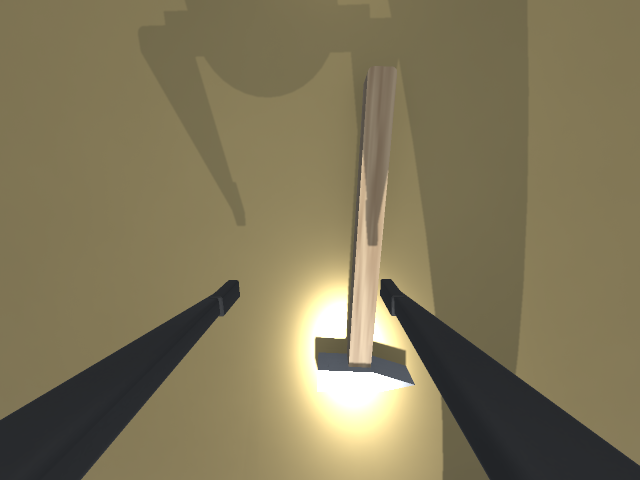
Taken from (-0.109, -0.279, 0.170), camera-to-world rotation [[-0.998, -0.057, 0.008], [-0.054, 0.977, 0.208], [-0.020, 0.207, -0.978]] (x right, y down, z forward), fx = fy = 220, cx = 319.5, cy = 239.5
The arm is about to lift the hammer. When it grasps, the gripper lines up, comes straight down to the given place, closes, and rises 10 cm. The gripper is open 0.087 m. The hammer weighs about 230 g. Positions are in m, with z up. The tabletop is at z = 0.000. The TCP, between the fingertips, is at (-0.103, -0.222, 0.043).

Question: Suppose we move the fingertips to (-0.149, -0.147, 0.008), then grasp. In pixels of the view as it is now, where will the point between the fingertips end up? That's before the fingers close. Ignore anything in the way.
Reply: (362, 356)

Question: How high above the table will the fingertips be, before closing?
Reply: 0.008 m

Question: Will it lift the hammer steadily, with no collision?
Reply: Yes.

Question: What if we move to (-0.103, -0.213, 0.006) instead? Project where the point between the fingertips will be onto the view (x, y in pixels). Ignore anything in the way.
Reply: (312, 278)

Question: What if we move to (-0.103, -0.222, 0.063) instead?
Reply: (306, 304)

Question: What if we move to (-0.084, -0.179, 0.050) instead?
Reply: (275, 355)

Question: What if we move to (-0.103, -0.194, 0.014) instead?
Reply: (310, 305)

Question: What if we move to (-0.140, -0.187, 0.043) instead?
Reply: (363, 340)

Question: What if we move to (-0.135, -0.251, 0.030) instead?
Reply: (363, 240)

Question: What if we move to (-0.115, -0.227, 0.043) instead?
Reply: (329, 281)
